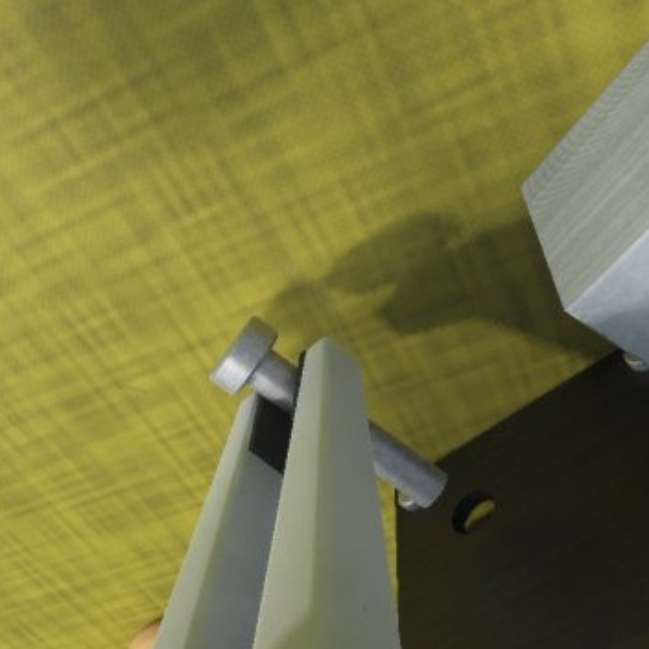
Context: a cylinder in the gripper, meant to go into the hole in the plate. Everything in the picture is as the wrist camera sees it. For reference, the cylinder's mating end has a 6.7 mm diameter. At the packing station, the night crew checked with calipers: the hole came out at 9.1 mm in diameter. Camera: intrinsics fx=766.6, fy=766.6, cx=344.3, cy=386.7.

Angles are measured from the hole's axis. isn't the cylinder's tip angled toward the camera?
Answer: yes
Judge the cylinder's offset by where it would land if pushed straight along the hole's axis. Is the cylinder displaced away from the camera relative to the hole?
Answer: No
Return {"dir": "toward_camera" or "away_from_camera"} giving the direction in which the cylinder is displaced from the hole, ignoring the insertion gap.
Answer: {"dir": "toward_camera"}
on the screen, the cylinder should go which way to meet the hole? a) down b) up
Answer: b
